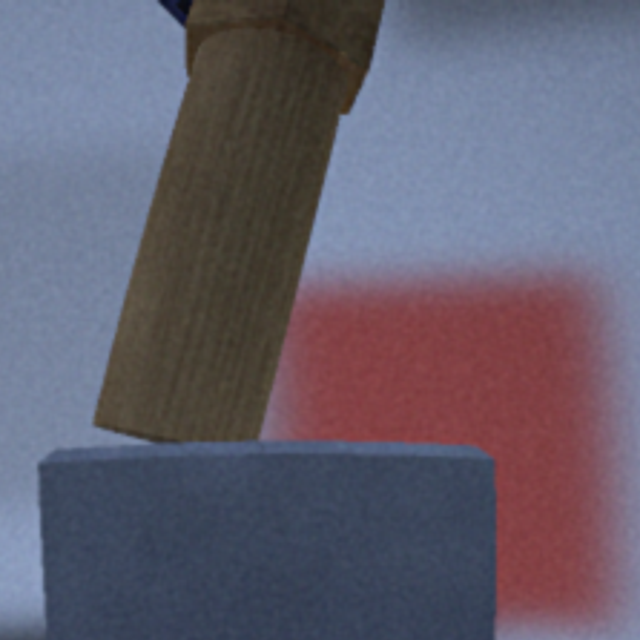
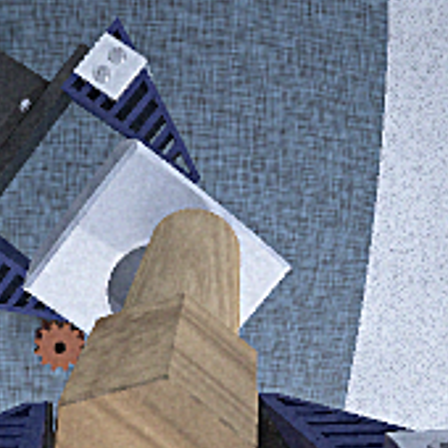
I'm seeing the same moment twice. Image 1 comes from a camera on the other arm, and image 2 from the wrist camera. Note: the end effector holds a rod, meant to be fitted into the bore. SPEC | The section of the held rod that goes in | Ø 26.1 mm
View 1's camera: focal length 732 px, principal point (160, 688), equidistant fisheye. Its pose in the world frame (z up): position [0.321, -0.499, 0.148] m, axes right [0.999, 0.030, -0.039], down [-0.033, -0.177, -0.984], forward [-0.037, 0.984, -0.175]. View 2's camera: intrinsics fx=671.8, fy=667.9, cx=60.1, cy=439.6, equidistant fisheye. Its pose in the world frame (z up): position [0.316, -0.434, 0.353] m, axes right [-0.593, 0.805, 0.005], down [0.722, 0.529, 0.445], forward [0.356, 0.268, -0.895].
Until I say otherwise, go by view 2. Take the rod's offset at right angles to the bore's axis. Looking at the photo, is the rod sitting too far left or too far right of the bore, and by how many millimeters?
Too far right, 9.7 mm
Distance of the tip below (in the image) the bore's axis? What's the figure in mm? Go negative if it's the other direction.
-13.6
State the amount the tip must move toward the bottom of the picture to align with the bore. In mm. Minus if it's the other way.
13.6
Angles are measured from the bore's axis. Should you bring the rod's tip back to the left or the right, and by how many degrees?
The left, 13°
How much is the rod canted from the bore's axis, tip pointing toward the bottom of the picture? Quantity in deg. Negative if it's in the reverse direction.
-10
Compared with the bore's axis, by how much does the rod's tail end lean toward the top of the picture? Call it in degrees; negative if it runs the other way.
-10
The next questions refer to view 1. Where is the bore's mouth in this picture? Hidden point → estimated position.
(278, 465)
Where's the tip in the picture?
(172, 443)
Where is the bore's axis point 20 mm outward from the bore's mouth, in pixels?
(272, 345)
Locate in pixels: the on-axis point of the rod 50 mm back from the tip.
(246, 164)
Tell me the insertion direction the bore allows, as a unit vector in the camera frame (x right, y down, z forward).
[0.04, 0.98, 0.20]
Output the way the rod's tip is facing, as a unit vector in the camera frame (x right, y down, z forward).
[-0.24, 0.93, 0.28]
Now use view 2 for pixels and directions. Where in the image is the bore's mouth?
(157, 293)
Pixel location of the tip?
(194, 251)
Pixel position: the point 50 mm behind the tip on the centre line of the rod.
(179, 327)
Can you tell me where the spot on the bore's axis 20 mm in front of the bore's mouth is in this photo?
(166, 310)
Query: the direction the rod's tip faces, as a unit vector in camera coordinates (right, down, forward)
[0.24, -0.58, 0.78]
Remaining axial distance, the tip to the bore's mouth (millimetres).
3.9 mm
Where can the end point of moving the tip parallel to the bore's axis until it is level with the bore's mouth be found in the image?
(192, 249)
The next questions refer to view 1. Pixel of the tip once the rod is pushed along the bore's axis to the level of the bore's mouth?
(173, 467)
